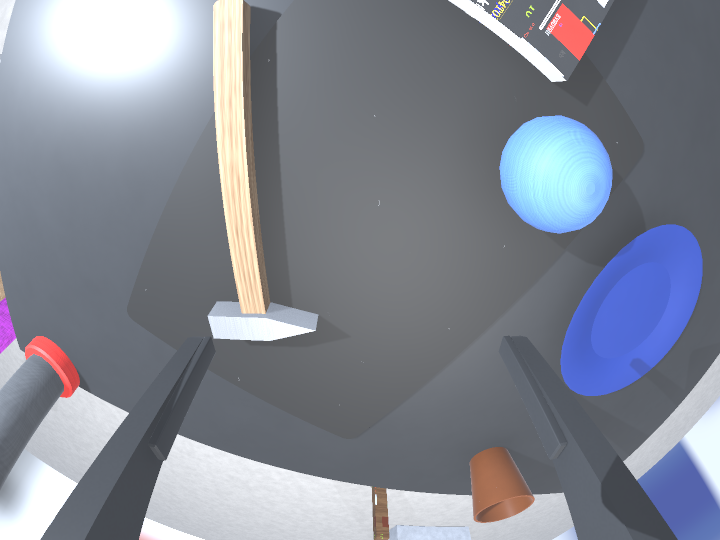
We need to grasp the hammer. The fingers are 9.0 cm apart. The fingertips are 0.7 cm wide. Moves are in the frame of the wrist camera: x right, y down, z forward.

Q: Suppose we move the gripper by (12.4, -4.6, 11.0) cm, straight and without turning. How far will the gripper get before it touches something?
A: All the way

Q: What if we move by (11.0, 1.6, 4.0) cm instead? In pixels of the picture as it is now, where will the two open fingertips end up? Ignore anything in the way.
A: (504, 358) and (639, 340)

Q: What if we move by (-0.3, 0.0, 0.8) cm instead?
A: (217, 338) and (484, 339)

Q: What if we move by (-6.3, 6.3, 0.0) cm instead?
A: (106, 470) and (306, 510)

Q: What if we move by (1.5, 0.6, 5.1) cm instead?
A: (292, 334) and (486, 331)

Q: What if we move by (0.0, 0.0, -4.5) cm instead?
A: (128, 387) and (583, 387)

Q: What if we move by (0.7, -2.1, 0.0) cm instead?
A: (233, 278) and (522, 277)

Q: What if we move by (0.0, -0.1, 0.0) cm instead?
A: (214, 341) and (500, 341)

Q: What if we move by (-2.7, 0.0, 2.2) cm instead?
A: (177, 328) and (406, 333)
